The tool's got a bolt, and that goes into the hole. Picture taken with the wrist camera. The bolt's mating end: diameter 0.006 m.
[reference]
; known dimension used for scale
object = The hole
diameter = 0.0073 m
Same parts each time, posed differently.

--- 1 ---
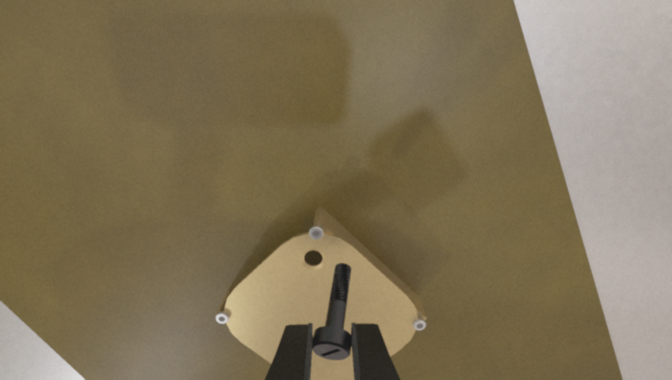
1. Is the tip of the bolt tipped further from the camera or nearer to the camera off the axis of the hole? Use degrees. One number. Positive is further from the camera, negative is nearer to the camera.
-22
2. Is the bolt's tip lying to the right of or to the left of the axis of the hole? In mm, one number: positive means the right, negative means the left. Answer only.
11.2
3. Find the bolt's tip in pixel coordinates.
(343, 267)

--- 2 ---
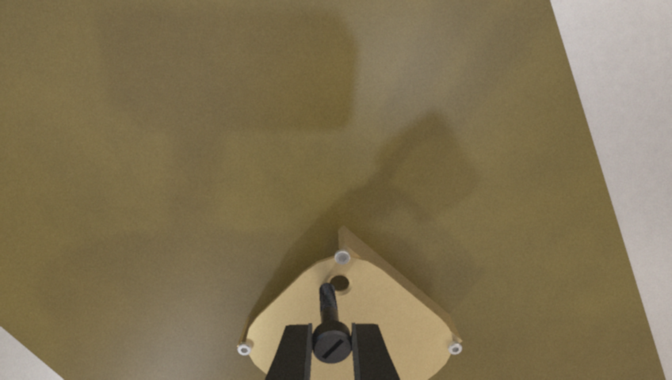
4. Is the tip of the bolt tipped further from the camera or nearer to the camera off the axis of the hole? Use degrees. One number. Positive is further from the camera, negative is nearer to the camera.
3
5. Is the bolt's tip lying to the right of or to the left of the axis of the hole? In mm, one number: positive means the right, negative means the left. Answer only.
-4.7
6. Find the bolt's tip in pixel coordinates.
(326, 289)

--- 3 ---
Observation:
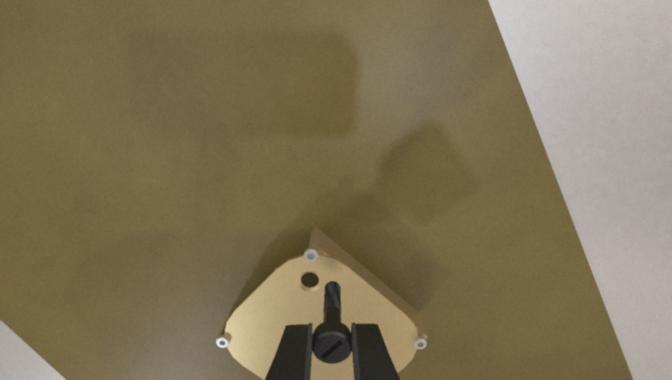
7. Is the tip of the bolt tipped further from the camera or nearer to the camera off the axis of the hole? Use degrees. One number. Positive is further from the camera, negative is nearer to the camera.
0
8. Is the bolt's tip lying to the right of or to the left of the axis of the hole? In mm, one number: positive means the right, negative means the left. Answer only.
8.9
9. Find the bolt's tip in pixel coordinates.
(332, 287)
